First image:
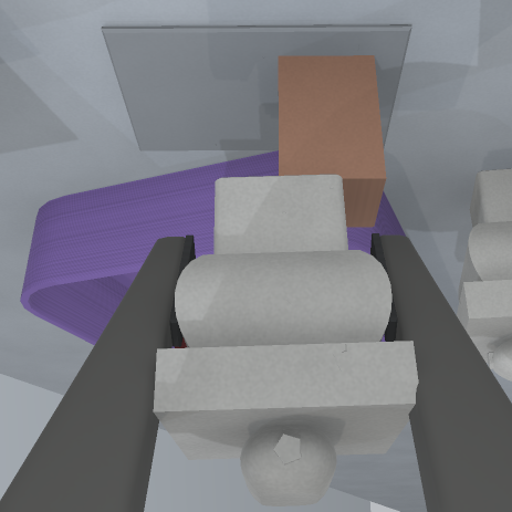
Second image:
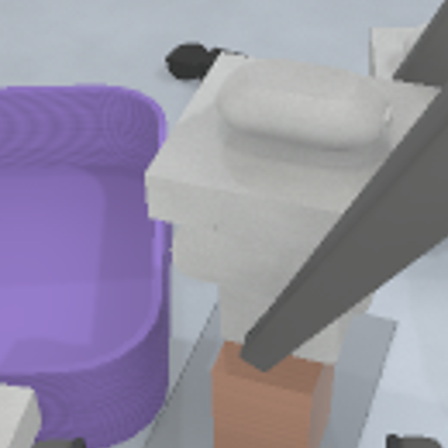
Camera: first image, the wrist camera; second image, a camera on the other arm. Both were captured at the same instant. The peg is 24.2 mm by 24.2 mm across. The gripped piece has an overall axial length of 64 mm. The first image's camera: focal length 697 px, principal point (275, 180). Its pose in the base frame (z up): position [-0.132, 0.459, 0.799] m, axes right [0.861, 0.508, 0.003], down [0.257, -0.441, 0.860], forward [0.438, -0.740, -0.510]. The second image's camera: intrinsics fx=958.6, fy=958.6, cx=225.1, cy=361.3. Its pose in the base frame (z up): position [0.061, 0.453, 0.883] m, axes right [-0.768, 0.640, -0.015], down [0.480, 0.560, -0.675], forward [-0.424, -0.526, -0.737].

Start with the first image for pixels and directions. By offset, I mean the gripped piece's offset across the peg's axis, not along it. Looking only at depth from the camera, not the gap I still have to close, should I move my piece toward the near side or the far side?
Toward the far side.

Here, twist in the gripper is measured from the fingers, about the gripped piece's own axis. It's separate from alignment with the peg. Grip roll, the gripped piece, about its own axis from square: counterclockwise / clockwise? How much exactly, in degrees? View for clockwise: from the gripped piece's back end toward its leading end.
0.0°
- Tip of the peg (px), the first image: (329, 204)
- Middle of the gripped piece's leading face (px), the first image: (279, 205)
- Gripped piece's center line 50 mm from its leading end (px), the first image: (286, 422)
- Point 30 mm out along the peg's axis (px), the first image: (335, 325)
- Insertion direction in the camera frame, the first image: [0.00, -0.86, 0.51]
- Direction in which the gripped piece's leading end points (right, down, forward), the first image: [-0.03, -0.86, 0.51]
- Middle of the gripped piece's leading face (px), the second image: (293, 311)
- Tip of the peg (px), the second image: (276, 346)
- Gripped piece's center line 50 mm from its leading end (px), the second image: (300, 140)
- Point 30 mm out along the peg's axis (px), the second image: (279, 249)
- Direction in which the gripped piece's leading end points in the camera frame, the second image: [0.02, 0.66, 0.75]
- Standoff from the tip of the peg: 0.5 mm
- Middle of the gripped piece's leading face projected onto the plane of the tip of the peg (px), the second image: (292, 312)
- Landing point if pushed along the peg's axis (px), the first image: (279, 203)

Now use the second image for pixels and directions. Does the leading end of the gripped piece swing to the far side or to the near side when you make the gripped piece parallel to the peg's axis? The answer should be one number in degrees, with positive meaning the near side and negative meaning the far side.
1.4

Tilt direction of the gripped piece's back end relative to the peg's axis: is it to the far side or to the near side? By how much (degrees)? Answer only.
Near side, 1.4°

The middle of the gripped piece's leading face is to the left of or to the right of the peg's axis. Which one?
Right

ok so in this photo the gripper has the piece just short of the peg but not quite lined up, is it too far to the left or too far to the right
too far to the right
